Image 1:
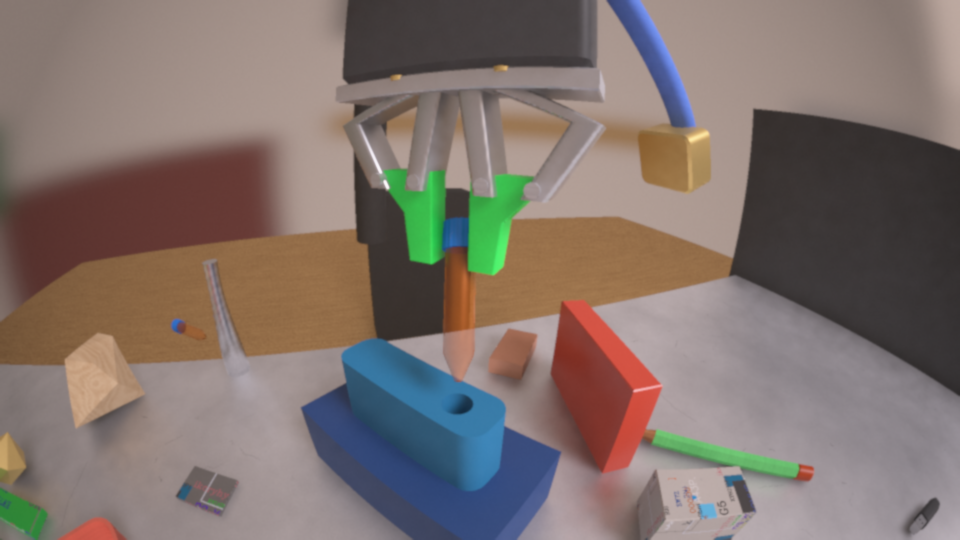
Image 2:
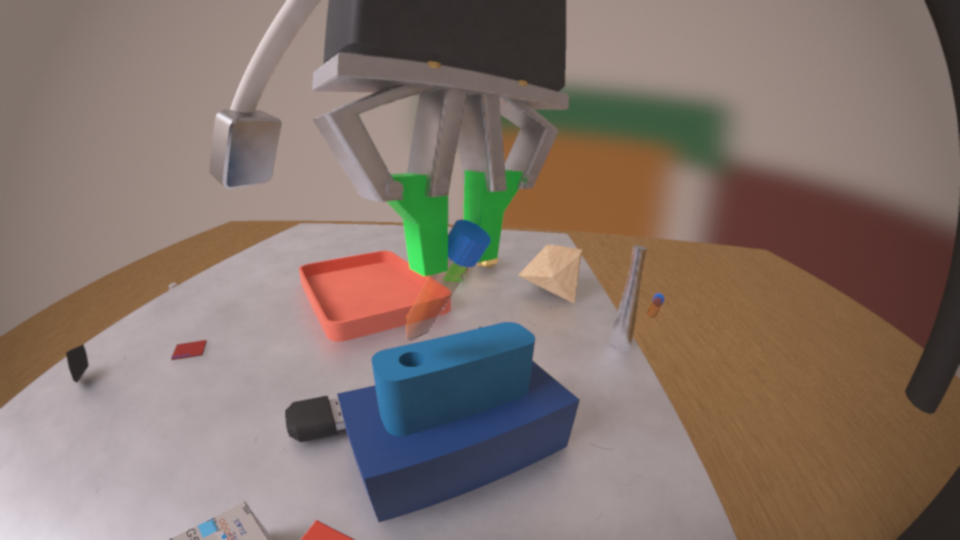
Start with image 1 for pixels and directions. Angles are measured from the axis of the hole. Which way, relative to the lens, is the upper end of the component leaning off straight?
Away from the lens
